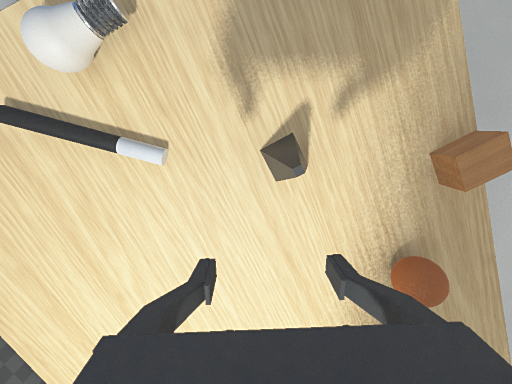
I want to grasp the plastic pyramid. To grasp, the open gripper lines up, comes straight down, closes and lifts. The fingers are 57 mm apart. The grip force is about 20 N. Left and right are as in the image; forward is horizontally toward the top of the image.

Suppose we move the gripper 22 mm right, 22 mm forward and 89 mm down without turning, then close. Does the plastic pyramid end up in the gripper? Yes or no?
No

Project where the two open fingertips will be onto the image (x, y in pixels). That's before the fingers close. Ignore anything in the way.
(254, 184) and (319, 182)

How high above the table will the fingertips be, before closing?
34 mm
